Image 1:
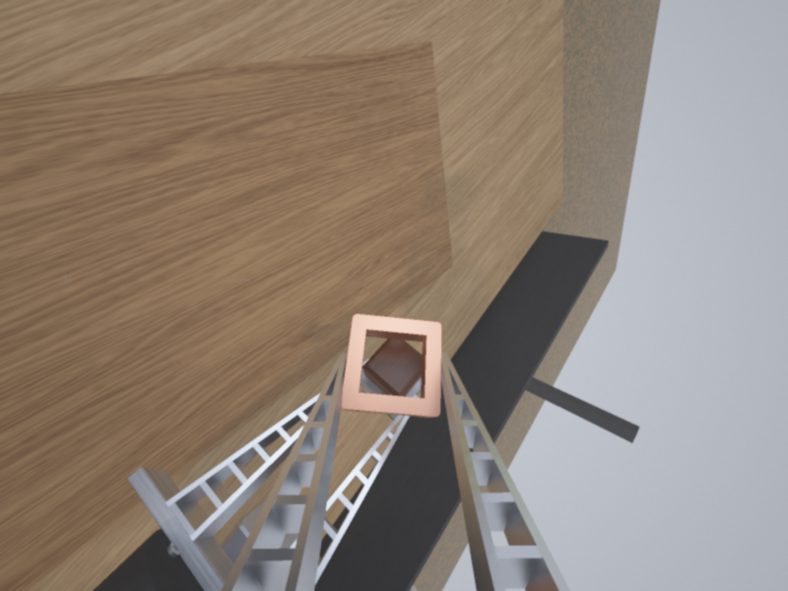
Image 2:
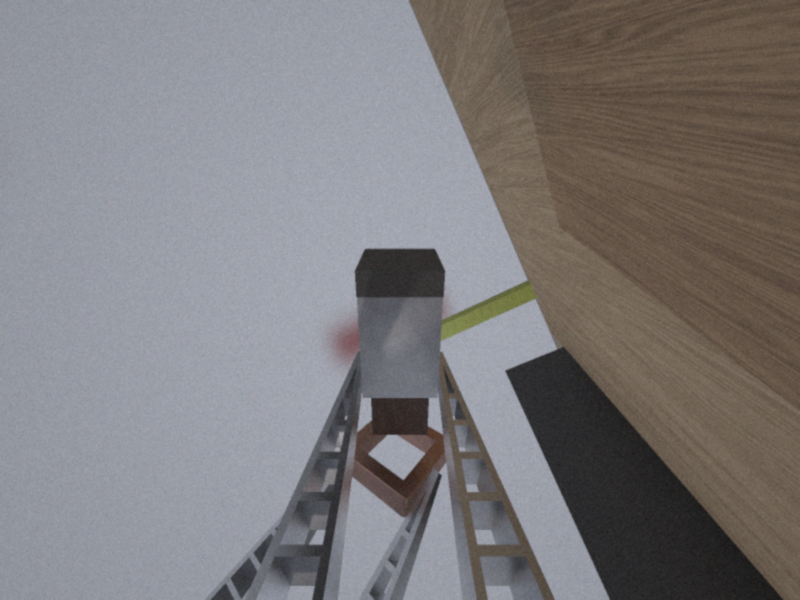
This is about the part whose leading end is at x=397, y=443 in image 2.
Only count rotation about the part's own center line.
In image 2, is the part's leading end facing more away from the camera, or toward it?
toward
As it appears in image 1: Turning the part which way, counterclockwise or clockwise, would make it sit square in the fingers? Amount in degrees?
5° counterclockwise
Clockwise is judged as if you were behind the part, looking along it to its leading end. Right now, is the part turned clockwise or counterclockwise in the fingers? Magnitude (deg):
5° clockwise
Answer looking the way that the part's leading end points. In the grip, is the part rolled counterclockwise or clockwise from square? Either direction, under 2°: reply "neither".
clockwise
